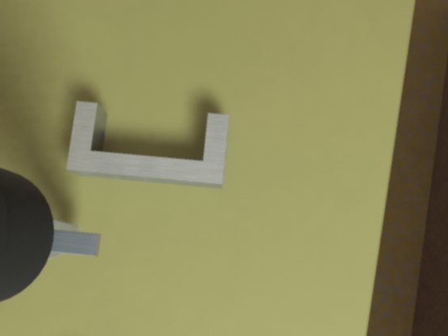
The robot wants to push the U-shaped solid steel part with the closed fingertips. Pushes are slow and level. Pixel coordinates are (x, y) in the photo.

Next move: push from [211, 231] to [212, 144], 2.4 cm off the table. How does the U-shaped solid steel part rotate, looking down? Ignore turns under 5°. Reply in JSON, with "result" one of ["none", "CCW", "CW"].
{"result": "CCW"}
